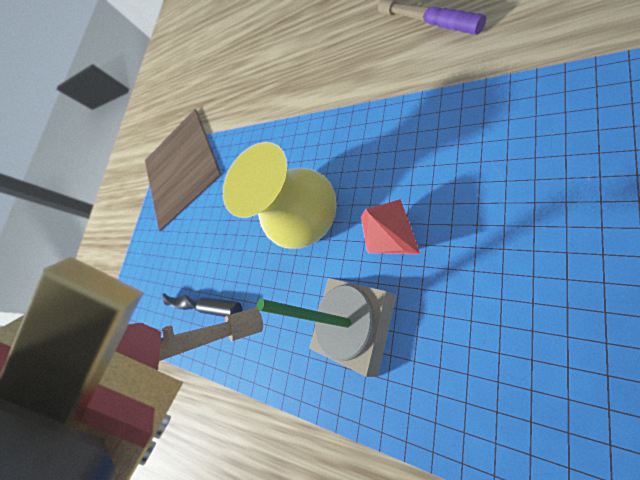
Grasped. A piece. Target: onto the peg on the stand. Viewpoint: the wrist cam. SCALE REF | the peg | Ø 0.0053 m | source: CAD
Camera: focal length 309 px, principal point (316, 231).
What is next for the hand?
Tilt the piece's tail end 25 deg up in the image and 18 deg closer to the camera, pivoting on its leading end. Move the piece 6 mm up in the image and 8 mm farther from the camera. Then guide it straight on.
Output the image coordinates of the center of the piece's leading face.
(259, 319)
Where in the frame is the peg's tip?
(260, 304)
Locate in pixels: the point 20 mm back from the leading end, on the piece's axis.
(206, 335)
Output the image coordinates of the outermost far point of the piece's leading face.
(255, 316)
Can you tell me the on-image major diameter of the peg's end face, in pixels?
13
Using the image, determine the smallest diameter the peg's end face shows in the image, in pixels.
7
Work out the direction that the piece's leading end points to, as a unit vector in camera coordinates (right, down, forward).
[0.87, -0.15, 0.48]
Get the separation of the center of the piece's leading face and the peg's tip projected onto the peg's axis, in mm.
5
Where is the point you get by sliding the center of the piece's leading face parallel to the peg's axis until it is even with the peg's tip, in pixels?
(268, 321)
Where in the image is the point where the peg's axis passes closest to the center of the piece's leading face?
(251, 302)
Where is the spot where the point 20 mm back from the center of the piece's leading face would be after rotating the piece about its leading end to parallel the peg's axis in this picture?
(213, 311)
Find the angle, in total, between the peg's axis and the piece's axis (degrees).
31
